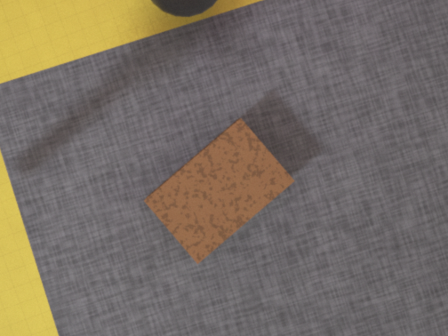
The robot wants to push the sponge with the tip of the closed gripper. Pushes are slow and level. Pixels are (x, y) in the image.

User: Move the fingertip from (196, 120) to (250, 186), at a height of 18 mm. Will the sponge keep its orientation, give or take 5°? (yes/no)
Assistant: no
